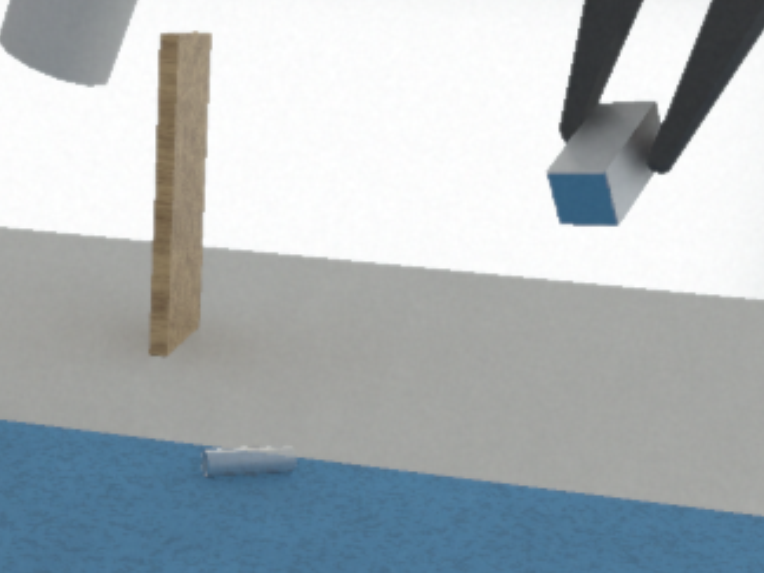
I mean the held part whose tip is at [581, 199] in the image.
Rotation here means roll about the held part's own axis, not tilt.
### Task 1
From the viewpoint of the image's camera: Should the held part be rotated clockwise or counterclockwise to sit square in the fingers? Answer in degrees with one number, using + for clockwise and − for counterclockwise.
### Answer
22
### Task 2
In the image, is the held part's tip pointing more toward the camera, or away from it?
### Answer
Toward
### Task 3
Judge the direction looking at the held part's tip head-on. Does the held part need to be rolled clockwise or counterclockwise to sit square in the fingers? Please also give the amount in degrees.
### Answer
Clockwise, 22°
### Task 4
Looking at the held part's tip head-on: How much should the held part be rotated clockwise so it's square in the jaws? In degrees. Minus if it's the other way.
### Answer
22
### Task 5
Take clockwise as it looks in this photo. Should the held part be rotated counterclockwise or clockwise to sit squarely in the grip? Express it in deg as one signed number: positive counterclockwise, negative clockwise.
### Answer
-22
